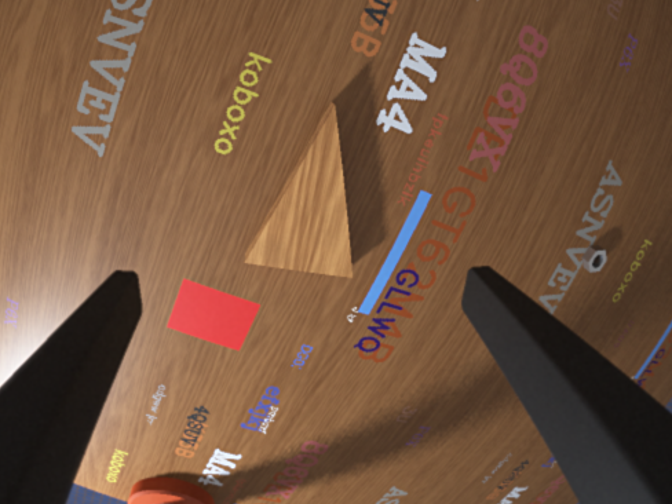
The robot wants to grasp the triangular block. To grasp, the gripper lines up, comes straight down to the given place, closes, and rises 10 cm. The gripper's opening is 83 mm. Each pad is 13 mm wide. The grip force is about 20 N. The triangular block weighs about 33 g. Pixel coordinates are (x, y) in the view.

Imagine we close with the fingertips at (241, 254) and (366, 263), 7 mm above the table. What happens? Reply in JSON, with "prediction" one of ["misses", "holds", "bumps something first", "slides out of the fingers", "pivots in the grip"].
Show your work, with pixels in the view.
Way in: clear.
The fingers overlap it by 8 mm from their tips.
Width at the pads: 70 mm
Once gripped, the pads press on it head-on.
Weight: about 33 g
Center of mass: (309, 215), 32 mm horizontally from the middle of where it's gripped
The pads can hold that.
Answer: {"prediction": "holds"}
